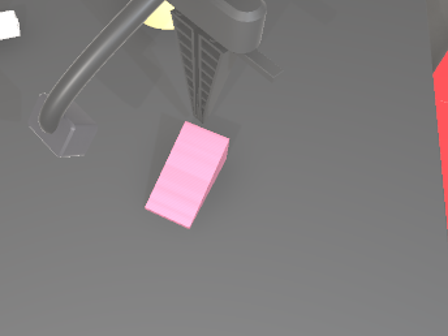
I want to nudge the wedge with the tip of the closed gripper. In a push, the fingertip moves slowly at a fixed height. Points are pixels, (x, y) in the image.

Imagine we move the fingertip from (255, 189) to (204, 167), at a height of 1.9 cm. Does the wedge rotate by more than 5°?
No.

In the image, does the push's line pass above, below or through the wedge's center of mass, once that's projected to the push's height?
Through it

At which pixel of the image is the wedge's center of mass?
(192, 167)

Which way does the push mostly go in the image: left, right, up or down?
left
